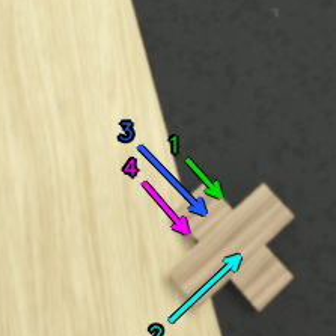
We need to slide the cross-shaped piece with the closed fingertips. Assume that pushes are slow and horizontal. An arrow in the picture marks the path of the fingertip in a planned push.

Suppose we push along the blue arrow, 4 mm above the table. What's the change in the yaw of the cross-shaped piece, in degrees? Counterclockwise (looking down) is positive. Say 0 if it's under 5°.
0
